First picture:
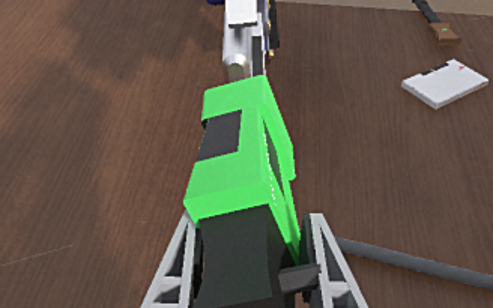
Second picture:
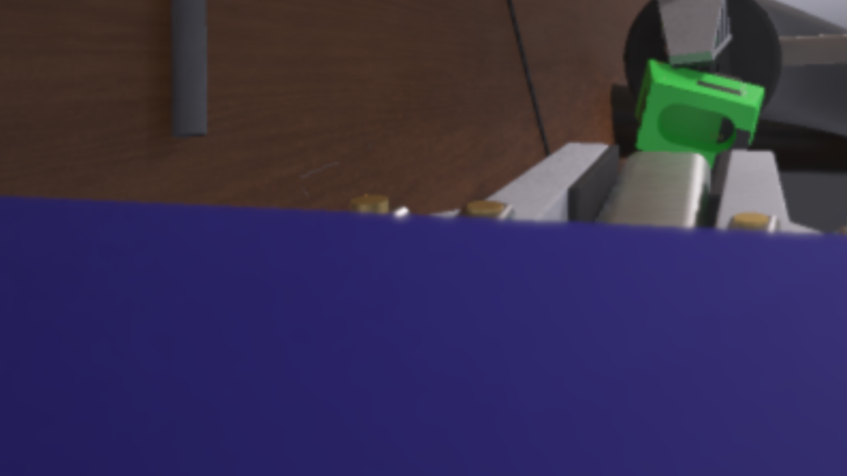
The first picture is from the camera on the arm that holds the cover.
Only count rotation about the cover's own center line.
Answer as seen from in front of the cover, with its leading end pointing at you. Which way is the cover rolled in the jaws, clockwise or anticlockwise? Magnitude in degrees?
clockwise, 21 deg
